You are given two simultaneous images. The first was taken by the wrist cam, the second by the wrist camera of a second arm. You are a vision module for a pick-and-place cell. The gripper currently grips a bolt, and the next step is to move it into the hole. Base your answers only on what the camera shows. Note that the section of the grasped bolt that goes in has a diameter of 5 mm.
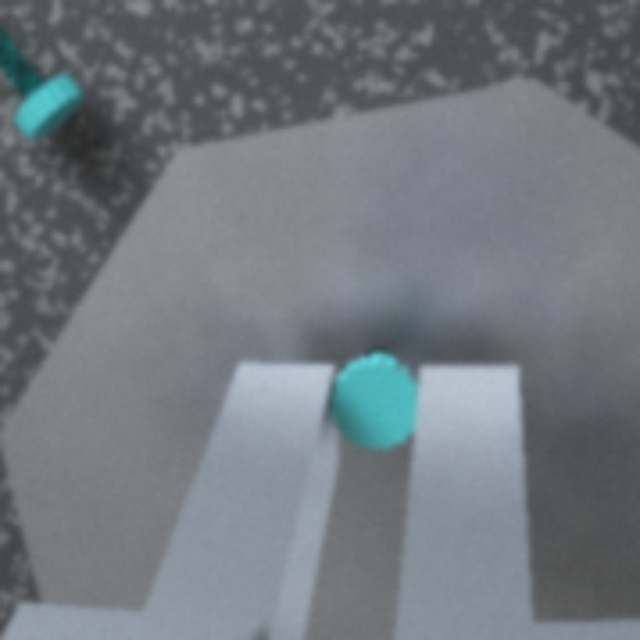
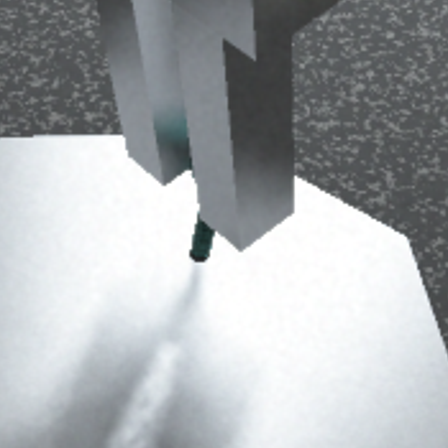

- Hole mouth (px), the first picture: (379,364)
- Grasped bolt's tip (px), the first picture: (381,368)
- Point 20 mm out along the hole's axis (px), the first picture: (368,390)
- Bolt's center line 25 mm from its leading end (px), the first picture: (376,401)
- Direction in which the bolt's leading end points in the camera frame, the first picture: [-0.05, 0.04, 1.00]
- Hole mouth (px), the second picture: (199,254)
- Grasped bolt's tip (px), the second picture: (200,250)
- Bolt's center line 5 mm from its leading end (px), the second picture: (203,235)
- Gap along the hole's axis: 1.9 mm
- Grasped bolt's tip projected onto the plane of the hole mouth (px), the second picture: (199,256)
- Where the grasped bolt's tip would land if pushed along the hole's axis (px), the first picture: (382,366)
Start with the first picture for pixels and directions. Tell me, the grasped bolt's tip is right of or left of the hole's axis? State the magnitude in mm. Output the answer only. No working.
Right, 0.4 mm
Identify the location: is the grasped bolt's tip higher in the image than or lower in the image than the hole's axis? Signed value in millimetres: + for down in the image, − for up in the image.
0.3
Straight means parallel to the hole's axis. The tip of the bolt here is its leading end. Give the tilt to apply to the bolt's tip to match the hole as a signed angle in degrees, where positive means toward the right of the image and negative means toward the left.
+3°
